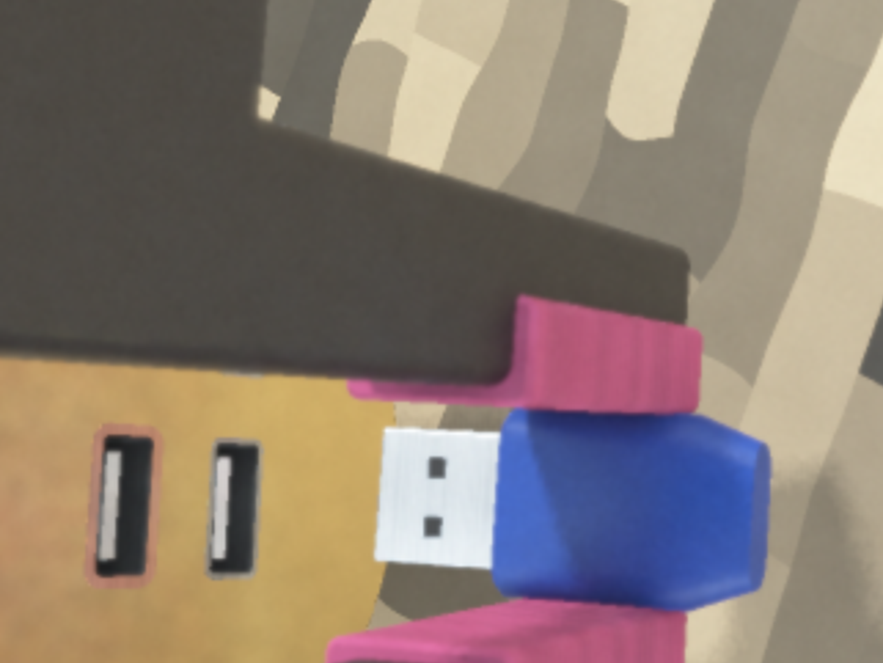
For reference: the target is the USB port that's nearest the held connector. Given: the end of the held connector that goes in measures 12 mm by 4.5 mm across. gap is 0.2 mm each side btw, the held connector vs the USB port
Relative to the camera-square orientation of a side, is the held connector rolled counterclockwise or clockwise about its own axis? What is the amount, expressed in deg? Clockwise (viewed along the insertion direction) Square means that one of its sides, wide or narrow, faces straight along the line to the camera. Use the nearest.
3° counterclockwise
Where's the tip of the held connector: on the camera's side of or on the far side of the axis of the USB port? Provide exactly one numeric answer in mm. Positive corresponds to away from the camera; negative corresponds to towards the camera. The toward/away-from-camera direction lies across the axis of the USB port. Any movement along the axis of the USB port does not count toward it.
2.2
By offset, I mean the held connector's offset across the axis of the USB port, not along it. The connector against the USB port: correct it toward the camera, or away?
toward the camera
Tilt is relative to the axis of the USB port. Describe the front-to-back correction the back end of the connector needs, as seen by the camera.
Leaning toward the camera
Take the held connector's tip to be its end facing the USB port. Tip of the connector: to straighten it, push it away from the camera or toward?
Away
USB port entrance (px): (234, 508)
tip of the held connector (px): (389, 493)
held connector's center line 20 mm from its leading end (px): (592, 505)
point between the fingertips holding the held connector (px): (618, 504)
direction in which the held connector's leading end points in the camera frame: [-0.97, -0.02, 0.25]
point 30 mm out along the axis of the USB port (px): (454, 501)
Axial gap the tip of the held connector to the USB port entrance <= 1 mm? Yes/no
no
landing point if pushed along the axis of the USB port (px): (253, 497)
